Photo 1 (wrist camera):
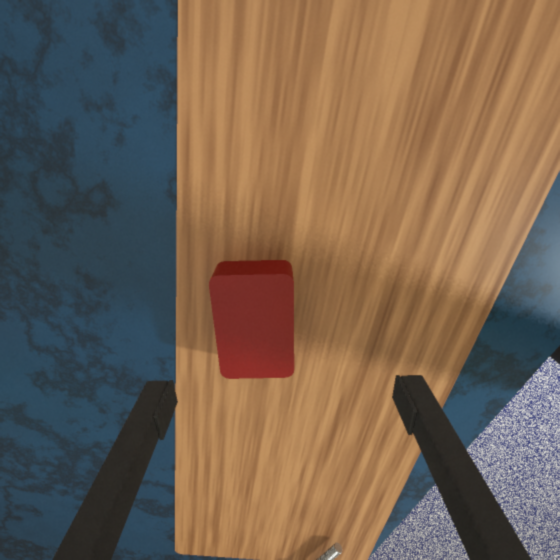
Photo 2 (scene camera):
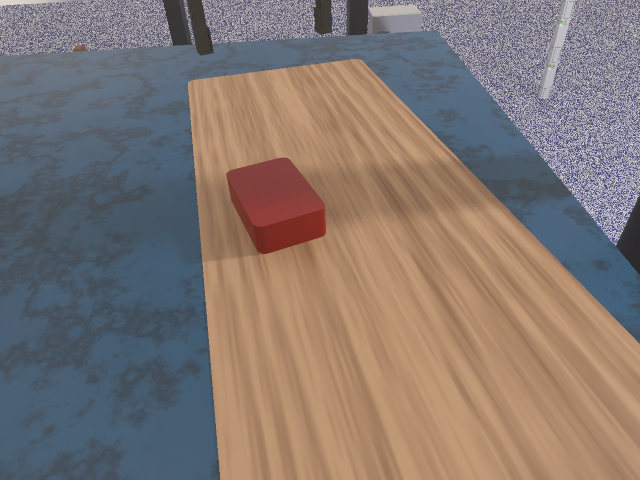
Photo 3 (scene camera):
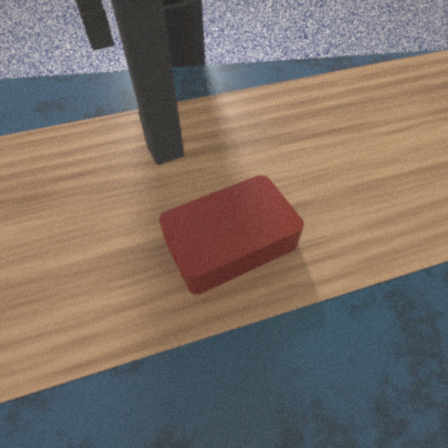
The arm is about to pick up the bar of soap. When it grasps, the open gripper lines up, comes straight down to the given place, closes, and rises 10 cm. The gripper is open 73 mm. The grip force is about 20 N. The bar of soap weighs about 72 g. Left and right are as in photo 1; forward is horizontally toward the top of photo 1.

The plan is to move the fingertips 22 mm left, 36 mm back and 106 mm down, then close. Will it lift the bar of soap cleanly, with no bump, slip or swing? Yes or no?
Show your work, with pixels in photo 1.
Open fingertips: [196, 315] and [302, 313]
Their height above the table: 5 mm
Way in: clear.
The fingers overlap it by 18 mm from their tips.
Width at the pads: 50 mm
Once gripped, the pads press on it head-on.
Weight: about 72 g
Center of mass: [255, 321], 1 mm horizontally from the middle of where it's gripped
The pads can hold that.
Answer: Yes
